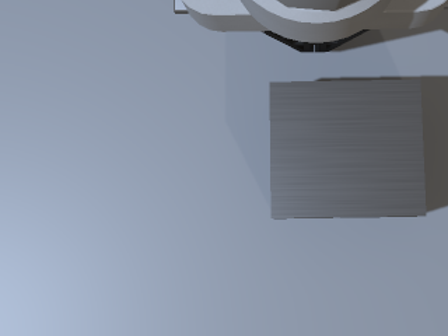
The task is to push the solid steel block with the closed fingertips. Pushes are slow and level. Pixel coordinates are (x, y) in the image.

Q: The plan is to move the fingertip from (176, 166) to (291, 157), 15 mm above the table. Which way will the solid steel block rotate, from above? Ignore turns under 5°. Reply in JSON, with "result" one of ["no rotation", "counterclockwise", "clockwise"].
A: {"result": "no rotation"}

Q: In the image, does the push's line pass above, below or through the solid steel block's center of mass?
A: Through it

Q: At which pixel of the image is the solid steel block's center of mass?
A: (344, 152)

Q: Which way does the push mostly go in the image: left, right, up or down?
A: right
